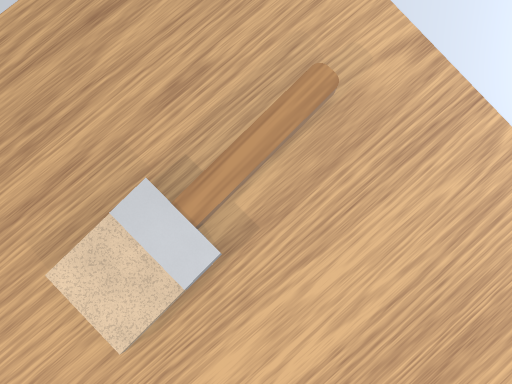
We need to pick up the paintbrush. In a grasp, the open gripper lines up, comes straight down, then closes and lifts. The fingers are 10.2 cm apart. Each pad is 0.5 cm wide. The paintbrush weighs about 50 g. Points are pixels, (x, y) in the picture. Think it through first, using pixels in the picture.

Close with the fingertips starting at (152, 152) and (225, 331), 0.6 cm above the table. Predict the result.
Way in: clear.
The fingers overlap it by 0.7 cm from their tips.
Width at the pads: 4.1 cm
Once gripped, the pads press on it about 25° from head-on.
Weight: about 50 g
Center of mass: (182, 218), 0.5 cm horizontally from the middle of where it's gripped
The pads can hold that.
Answer: It's held firmly, and lifts cleanly.
